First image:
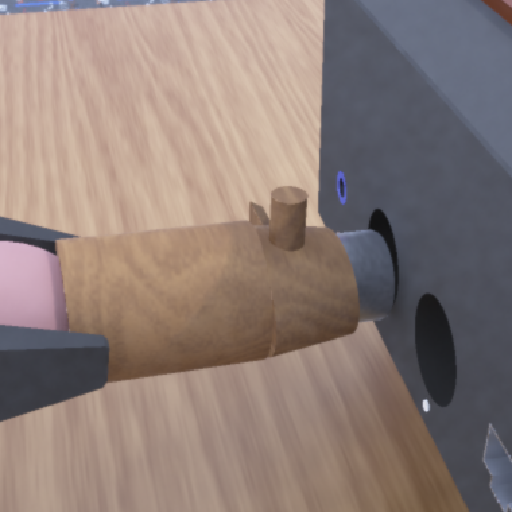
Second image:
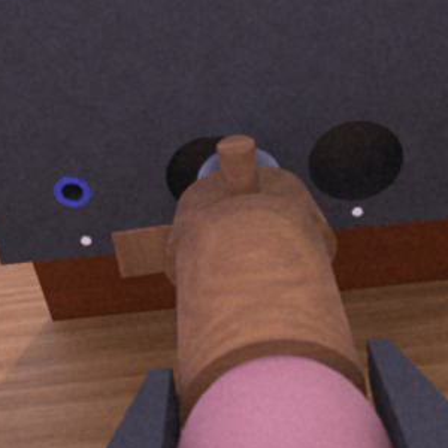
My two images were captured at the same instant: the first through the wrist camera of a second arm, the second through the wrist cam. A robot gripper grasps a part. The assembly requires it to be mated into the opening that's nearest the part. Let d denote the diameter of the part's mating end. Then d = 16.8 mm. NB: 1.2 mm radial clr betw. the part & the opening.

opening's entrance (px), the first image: (382, 258)
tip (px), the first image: (378, 274)
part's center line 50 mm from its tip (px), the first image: (106, 308)
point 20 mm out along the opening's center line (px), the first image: (280, 271)
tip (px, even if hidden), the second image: (239, 181)
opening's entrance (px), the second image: (214, 177)
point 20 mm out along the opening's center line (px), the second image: (213, 241)
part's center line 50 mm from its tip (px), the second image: (268, 370)
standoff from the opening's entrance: 2.5 mm
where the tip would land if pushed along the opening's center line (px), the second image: (239, 174)
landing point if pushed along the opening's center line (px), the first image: (390, 272)
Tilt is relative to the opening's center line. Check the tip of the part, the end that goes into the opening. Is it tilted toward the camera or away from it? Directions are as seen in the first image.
Away from it
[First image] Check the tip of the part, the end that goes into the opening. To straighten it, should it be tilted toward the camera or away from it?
Toward the camera
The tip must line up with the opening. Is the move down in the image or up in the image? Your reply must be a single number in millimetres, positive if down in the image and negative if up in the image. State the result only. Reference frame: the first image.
-2.8
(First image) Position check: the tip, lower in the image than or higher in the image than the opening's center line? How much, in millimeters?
lower, 2.8 mm
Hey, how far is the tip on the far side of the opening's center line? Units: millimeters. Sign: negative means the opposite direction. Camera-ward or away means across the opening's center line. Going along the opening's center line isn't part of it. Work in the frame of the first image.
-4.2
